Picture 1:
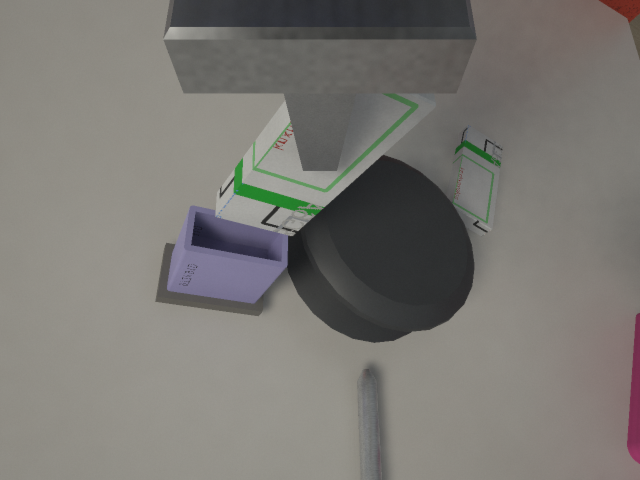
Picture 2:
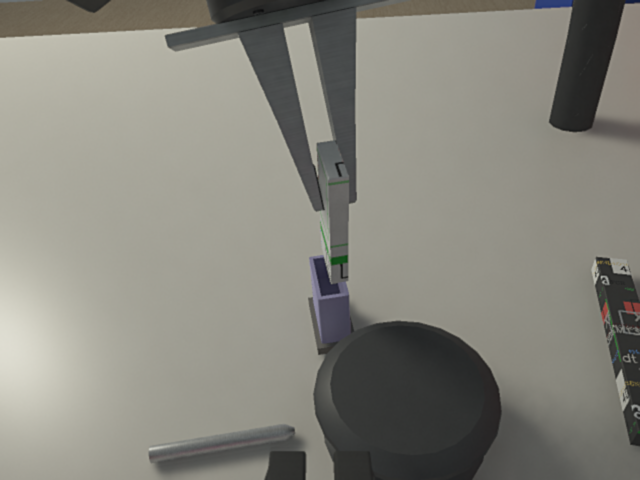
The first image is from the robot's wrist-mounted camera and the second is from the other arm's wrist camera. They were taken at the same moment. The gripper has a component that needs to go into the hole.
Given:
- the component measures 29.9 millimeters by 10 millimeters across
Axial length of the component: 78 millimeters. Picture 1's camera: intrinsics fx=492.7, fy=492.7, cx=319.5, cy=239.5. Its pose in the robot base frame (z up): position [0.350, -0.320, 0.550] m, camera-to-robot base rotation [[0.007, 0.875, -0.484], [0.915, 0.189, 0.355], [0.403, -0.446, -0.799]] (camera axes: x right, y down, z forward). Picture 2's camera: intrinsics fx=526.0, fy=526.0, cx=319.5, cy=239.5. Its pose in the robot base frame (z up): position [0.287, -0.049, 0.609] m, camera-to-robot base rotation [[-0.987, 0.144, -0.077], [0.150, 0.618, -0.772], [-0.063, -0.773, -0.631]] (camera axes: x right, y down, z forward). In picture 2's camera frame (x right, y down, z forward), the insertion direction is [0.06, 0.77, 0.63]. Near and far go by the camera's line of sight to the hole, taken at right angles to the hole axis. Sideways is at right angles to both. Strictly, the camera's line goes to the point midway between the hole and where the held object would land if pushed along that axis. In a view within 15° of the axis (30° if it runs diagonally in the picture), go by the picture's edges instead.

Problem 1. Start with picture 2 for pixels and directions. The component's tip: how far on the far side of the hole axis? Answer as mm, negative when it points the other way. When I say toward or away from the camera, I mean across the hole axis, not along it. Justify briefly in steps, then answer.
Picture 2: lower end at [334, 263], hole at [328, 275]
Picture 1: lower end at [254, 215], hole at [239, 237]
Let g be the gap along the axis, d the offset away from picture 2's camera, and s the offset to the right in picture 2
s ≈ 4.2 mm
In picture 2 it looks 6.4 mm out along the axis: 0.73 g + 0.68 d - 0.01 s = 6.4
In picture 1 it looks 0.9 mm across the axis (right is positive): -0.96 d - 0.27 s = 0.9
Solving: g = 10.8 mm, d = -2.1 mm
Final answer: -2.1
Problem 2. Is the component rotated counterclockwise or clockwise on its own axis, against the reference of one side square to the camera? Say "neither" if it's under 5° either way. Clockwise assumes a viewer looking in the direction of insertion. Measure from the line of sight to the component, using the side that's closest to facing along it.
Counterclockwise
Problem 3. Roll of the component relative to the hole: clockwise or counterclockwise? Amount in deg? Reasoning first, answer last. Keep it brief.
Across its lower end, its midline runs from [327, 265] to [341, 262]
Matched to the hole, that would run from [327, 264] to [341, 262]
So it's rolled about 2° counterclockwise
Final answer: Counterclockwise, 2°
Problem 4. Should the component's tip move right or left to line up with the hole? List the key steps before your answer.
Lower end at [334, 263], hole at [328, 275]
Gap along the axis ≈ 10.7 mm
Pushed straight in, it lands at [335, 277]
Its miss has a component of 6.9 px right
Scale that way ≈ 1.65 px/mm
Offset = 6.9 / 1.65 = 4.2 mm
Final answer: Left
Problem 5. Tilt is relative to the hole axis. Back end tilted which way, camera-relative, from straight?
Toward the camera.
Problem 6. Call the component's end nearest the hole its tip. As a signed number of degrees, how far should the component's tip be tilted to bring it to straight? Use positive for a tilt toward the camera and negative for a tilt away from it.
+7°
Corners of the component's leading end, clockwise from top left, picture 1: [217, 195], [289, 215], [289, 235], [216, 216]
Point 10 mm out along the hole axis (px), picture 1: [246, 224]
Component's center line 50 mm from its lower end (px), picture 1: [328, 135]
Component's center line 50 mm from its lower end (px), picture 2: [333, 201]
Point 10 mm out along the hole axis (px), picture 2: [327, 262]
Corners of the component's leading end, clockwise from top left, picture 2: [322, 247], [336, 245], [347, 281], [332, 283]
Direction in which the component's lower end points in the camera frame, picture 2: [0.04, 0.69, 0.73]
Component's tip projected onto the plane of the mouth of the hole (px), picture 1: [246, 229]
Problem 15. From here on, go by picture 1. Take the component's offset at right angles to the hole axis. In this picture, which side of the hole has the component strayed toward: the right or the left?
It has strayed toward the right.
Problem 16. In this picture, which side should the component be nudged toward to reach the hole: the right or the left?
It should be nudged toward the left.
